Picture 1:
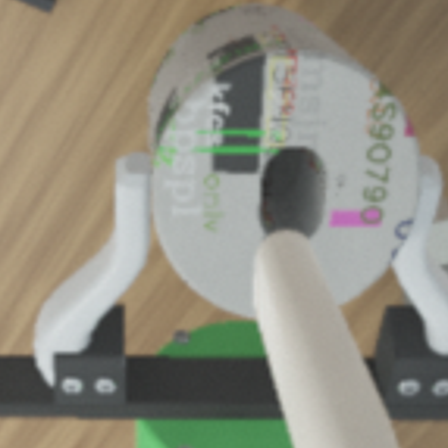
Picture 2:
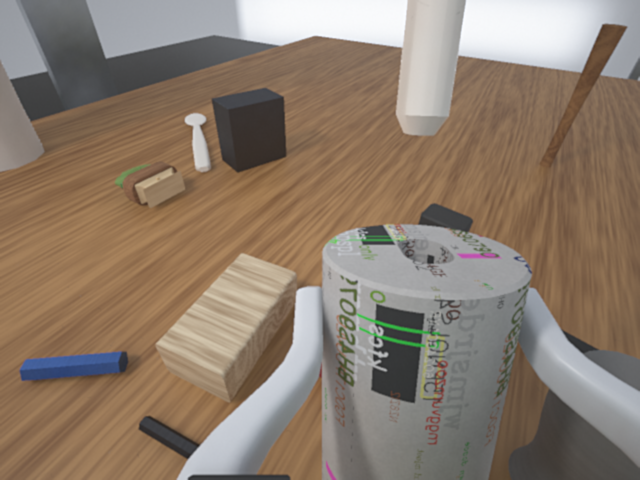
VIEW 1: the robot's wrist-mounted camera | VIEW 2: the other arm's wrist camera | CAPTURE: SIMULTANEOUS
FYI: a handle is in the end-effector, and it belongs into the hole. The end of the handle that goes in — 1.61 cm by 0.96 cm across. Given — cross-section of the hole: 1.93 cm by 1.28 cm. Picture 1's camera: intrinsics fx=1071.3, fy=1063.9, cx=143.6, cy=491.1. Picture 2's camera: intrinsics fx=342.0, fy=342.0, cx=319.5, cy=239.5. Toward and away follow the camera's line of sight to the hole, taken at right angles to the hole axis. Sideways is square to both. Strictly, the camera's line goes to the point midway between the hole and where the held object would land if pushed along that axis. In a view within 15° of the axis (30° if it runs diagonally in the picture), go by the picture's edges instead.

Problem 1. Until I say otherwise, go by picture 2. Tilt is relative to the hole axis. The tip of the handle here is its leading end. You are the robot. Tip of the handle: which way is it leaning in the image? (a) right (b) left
b
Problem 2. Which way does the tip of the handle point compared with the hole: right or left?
Left
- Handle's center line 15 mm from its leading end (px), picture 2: x=427, y=59
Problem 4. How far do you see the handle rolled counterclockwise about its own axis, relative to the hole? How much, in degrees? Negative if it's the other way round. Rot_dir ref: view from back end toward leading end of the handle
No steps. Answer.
0
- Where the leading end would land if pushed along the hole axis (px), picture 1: x=262, y=219
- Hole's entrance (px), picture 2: x=424, y=250
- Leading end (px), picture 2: x=418, y=133
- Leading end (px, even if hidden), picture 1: x=279, y=268
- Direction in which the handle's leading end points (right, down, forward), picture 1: [-0.03, -0.55, 0.84]
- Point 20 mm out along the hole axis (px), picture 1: x=306, y=225
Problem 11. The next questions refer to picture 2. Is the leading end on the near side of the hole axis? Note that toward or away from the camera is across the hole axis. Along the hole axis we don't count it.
Yes
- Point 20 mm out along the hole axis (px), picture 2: x=432, y=174
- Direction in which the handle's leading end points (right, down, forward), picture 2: [-0.02, 0.93, 0.37]
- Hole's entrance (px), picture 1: x=292, y=196
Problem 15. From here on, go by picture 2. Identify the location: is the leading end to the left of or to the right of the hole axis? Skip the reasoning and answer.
Left
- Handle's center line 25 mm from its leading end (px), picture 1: x=301, y=329
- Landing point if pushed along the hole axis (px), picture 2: x=407, y=256
